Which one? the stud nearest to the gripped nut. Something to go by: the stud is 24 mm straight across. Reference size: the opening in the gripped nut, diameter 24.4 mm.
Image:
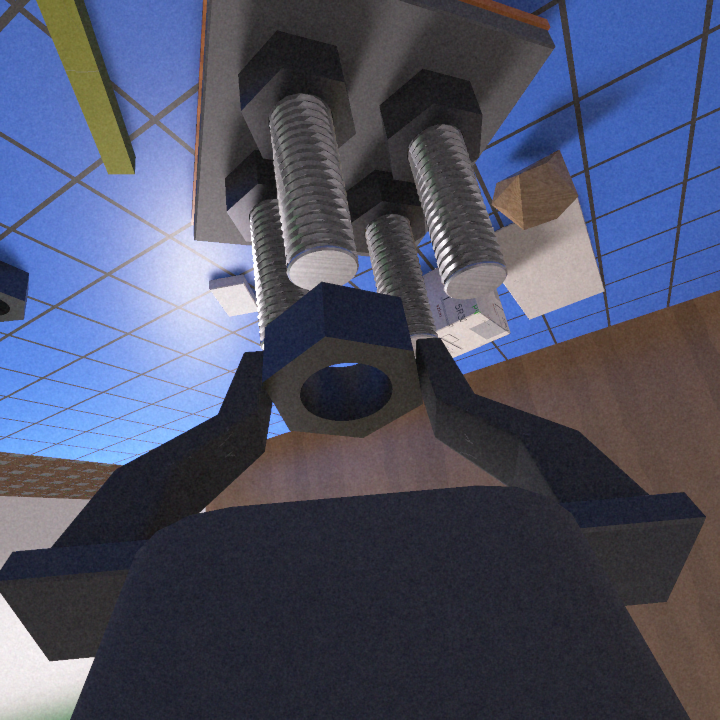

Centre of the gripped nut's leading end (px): (341, 339)
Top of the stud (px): (323, 271)
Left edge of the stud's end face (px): (289, 276)
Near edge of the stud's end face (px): (320, 250)
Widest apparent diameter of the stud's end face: 68 px
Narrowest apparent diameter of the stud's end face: 39 px
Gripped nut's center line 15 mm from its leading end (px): (345, 378)
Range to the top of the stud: 15.4 cm
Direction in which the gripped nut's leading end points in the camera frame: [-0.10, -0.74, 0.67]
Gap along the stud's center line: 26.1 mm
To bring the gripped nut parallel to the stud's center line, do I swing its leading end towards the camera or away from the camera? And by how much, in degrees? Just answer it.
18° towards
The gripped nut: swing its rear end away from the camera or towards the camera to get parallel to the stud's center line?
Away
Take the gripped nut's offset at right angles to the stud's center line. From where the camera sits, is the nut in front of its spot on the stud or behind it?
in front
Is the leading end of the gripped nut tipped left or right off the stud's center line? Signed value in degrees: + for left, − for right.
-3
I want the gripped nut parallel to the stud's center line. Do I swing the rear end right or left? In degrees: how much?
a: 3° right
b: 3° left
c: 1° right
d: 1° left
a
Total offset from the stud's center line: 3.6 mm
